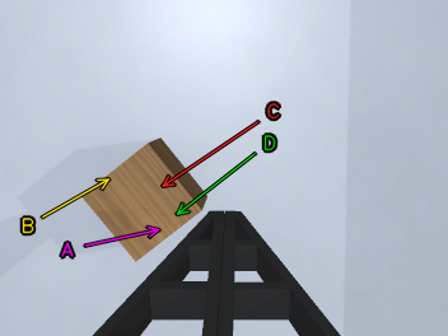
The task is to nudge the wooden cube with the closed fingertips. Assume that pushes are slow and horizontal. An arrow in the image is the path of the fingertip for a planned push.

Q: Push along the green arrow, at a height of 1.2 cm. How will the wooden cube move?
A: It slides, and turns clockwise by about 55° (seen from above).
